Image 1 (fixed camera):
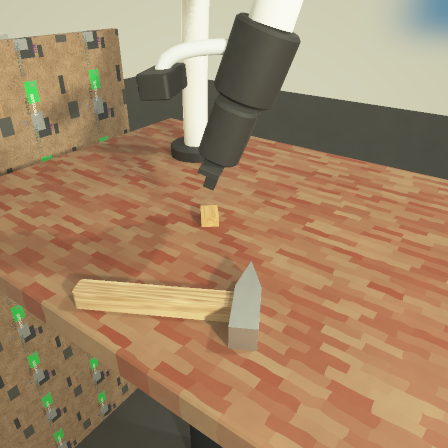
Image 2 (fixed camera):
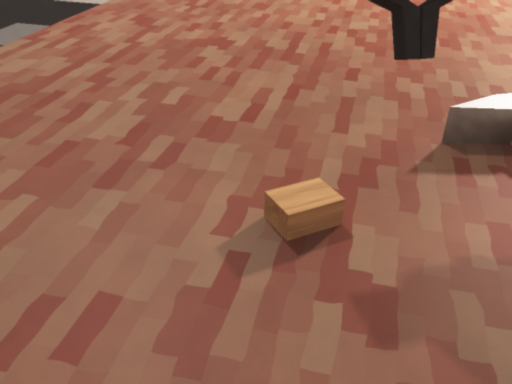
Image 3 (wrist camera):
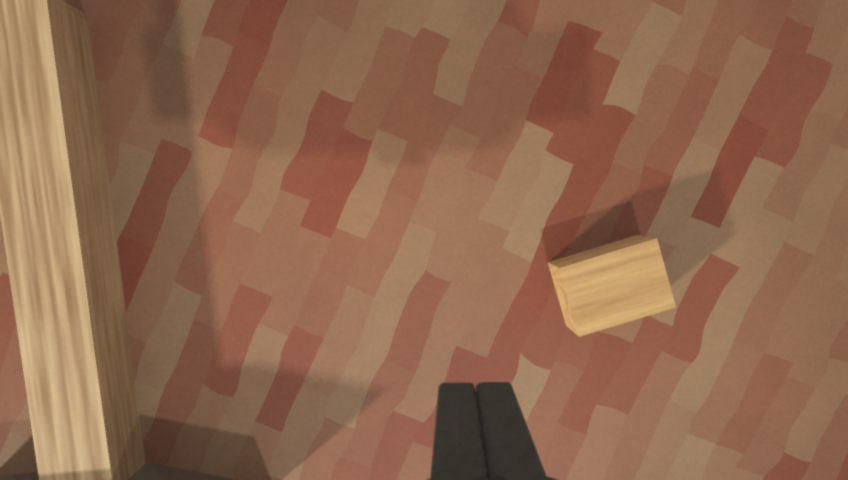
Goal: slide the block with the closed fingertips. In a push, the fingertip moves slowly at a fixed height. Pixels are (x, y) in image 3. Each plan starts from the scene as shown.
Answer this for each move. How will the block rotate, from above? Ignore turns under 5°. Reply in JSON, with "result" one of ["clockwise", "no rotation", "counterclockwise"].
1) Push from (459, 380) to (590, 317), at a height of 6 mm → {"result": "counterclockwise"}
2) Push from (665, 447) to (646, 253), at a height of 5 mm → {"result": "counterclockwise"}
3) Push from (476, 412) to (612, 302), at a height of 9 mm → {"result": "counterclockwise"}
